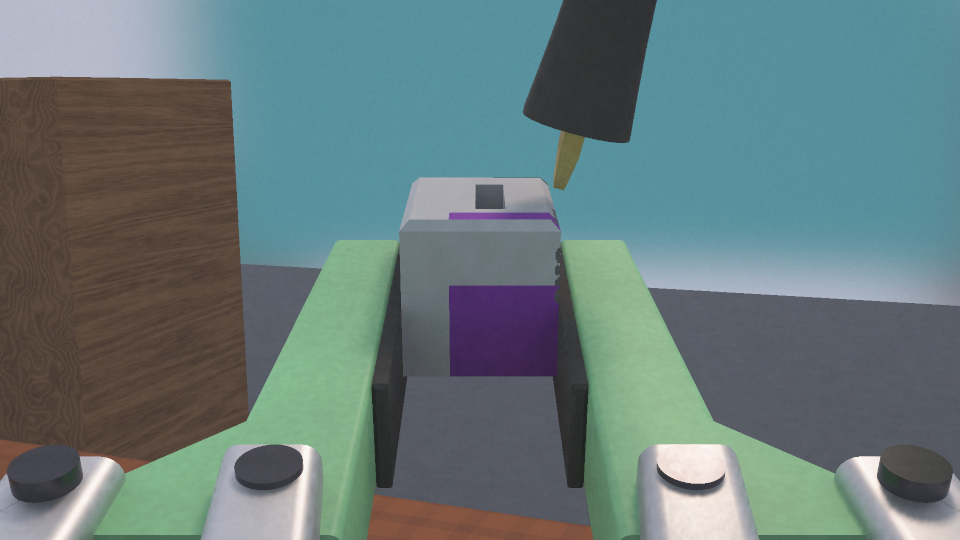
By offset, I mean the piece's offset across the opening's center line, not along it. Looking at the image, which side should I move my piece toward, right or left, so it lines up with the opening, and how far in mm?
Left, 7 mm
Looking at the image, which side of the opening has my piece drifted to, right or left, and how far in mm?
Right, 7 mm
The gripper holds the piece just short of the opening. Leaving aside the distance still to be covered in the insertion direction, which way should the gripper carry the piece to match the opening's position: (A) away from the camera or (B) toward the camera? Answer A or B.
B
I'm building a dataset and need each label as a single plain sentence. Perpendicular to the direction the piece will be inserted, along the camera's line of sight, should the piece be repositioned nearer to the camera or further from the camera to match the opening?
It should be repositioned nearer to the camera.
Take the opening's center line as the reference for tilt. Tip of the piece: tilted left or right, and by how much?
Left by 14°
